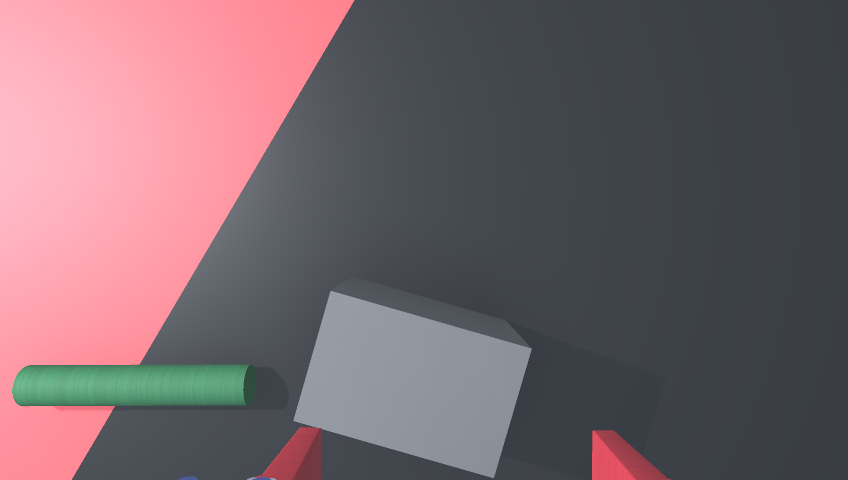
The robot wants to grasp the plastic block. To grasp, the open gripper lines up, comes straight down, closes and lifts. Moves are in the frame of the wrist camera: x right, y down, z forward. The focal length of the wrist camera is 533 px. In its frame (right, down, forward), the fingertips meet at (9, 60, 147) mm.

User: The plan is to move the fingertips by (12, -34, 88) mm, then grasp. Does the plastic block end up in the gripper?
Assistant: No.
